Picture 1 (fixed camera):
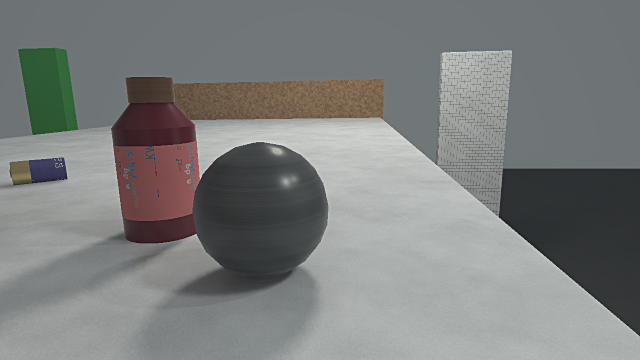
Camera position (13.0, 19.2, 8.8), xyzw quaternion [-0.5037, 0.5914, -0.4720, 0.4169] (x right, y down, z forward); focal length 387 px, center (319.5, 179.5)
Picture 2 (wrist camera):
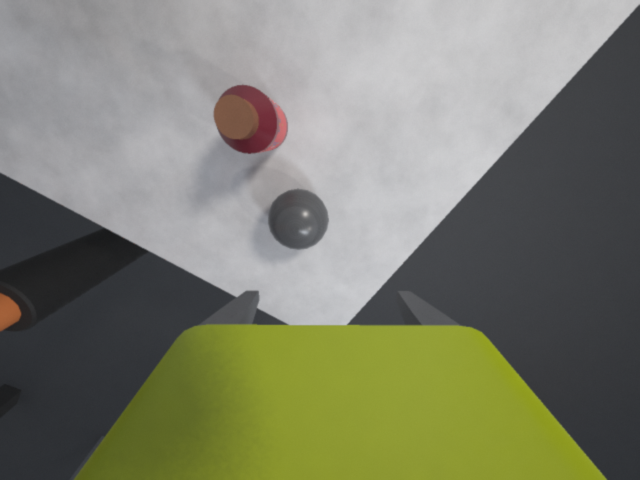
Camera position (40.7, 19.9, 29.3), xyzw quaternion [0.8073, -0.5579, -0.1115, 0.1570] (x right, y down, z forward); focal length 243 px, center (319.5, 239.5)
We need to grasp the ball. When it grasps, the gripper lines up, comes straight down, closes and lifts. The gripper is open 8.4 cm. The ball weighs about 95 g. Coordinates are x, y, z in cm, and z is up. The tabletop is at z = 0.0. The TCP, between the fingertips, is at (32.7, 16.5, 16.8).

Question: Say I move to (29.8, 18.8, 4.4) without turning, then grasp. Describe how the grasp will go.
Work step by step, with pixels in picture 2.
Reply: Open fingertips: (258, 243) and (333, 243)
Their height above the table: 4.4 cm
Way in: clear.
The fingers overlap it by 1.6 cm from their tips.
They meet a corner or a slope.
That's too steep for friction to hold.
Answer: It slips out as the fingers close.
